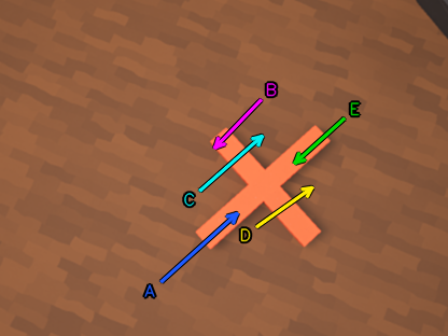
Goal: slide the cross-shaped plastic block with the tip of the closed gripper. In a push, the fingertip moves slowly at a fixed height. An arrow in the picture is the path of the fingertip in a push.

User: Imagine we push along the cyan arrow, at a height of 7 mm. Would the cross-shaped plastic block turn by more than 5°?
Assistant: Yes.
